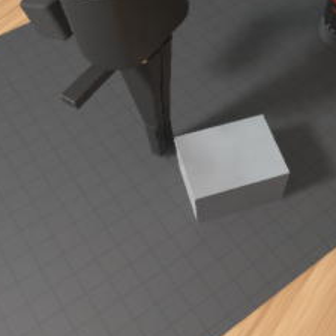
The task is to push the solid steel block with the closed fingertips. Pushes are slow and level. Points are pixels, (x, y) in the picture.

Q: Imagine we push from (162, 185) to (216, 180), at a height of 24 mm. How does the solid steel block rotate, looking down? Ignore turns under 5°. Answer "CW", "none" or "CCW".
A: CCW
